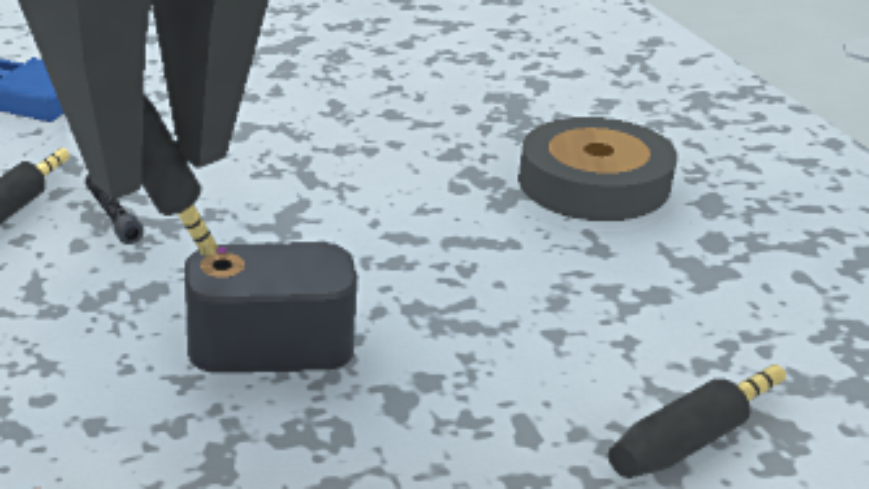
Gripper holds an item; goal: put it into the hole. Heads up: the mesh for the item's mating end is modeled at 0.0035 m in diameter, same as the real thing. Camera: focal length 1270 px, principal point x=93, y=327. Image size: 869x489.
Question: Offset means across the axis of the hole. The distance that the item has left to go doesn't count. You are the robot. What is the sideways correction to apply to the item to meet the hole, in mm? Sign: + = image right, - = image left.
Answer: +2 mm

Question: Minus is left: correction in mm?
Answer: 2 mm

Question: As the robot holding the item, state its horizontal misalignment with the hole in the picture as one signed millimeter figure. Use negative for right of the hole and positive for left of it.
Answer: +2 mm

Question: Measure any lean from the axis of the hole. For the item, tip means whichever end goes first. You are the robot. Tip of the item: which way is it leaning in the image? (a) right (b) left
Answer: a

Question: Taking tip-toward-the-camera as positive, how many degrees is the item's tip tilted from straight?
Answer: -9 degrees

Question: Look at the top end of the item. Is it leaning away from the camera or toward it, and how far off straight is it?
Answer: Toward the camera, 9 degrees

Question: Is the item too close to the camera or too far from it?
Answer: Too close

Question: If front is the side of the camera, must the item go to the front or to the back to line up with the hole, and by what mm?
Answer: To the back, 4 mm.
